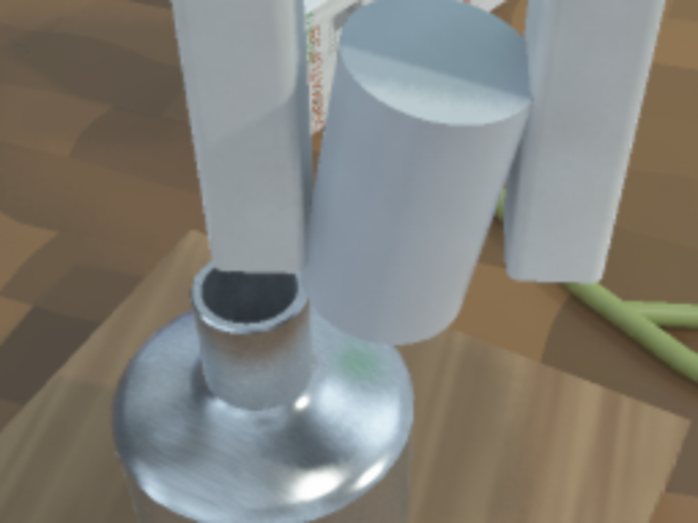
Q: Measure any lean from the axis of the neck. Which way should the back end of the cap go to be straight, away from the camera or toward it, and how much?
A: Away from the camera, 4 degrees.

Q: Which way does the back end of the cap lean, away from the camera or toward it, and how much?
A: Toward the camera, 4 degrees.

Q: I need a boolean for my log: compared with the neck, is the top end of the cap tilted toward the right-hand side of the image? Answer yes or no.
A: yes

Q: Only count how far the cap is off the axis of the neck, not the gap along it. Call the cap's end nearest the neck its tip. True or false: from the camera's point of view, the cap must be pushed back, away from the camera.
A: True

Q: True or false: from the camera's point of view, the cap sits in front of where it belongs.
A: True

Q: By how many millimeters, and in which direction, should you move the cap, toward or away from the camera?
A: 10.2 mm away from the camera

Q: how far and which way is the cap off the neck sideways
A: 14.1 mm right

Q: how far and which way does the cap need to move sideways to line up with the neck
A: 14.1 mm left
